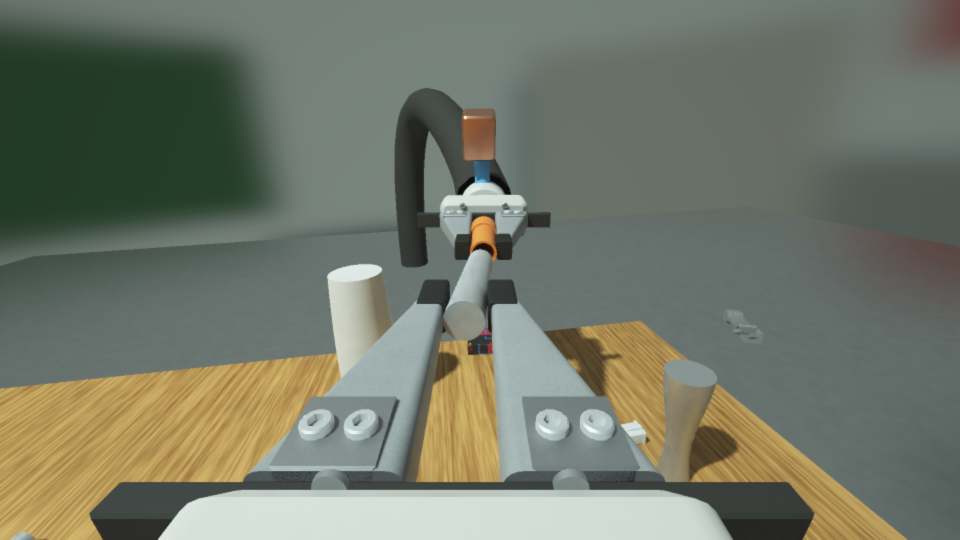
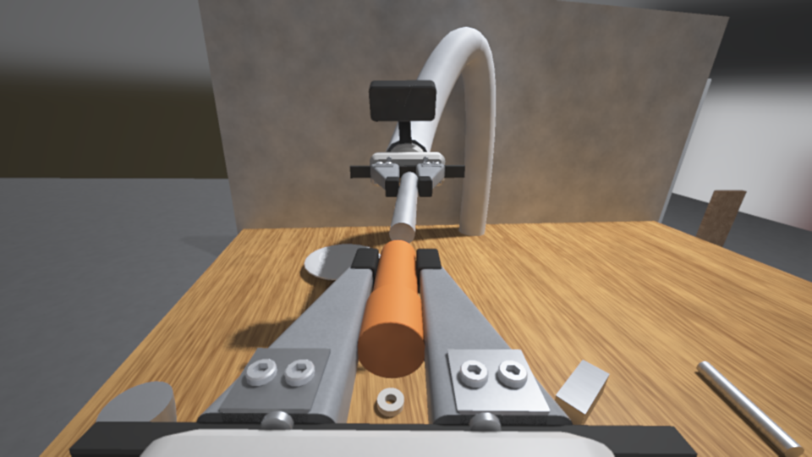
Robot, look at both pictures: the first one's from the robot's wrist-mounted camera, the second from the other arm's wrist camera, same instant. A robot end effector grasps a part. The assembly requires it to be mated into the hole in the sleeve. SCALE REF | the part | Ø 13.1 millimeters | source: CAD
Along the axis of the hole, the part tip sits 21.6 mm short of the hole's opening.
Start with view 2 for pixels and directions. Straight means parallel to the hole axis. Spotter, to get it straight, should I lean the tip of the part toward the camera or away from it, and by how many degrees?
Toward the camera, 7.0°

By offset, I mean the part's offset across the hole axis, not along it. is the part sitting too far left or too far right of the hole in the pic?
too far right

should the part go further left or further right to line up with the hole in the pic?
further left

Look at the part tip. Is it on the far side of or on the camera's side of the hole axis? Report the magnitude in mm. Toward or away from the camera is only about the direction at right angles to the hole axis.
Camera's side, 3 mm

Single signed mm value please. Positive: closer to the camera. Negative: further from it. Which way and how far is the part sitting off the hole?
3

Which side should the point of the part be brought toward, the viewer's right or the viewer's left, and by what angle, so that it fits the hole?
The viewer's right, 2.3°

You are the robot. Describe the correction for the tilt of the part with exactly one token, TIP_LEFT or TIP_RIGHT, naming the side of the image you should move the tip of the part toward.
TIP_RIGHT

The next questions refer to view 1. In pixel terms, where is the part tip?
[480, 261]

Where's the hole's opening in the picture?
[483, 253]

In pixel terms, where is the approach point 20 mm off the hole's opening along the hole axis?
[483, 265]

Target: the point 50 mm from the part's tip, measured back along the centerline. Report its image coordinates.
[473, 288]

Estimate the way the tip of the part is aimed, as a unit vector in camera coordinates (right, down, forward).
[0.06, -0.23, 0.97]

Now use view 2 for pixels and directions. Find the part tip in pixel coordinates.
[402, 233]

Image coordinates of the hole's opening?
[397, 256]

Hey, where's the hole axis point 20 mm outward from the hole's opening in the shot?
[399, 239]

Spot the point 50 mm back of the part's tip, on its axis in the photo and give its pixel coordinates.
[407, 198]

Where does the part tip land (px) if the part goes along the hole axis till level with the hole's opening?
[401, 251]

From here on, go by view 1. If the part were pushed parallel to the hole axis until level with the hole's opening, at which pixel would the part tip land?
[480, 249]
